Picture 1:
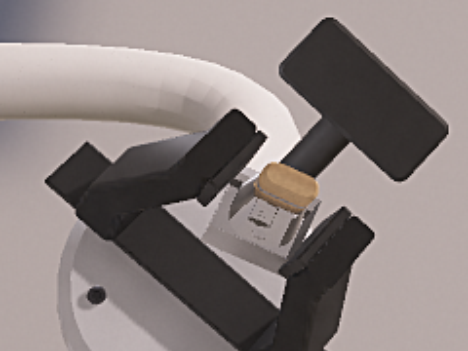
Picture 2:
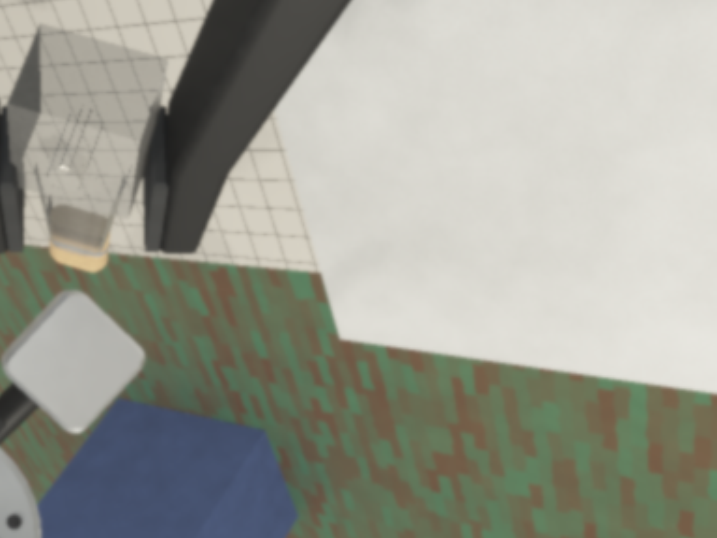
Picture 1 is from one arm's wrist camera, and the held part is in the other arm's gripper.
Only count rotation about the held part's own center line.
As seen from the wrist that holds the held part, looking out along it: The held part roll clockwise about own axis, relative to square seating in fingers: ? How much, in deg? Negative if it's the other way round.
+17

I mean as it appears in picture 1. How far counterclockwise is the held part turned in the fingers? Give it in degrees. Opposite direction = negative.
+17

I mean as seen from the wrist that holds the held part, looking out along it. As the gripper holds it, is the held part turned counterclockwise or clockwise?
clockwise

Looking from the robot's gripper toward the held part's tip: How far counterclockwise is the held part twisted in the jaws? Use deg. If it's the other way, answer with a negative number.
-17
